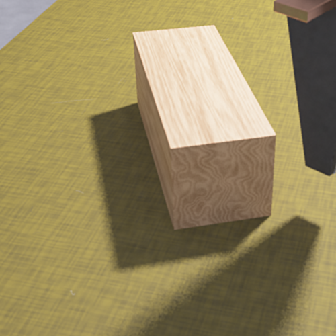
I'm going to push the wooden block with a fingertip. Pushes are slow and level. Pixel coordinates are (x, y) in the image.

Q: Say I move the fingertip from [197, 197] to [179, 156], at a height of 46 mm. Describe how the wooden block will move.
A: It slides along with almost no turn.
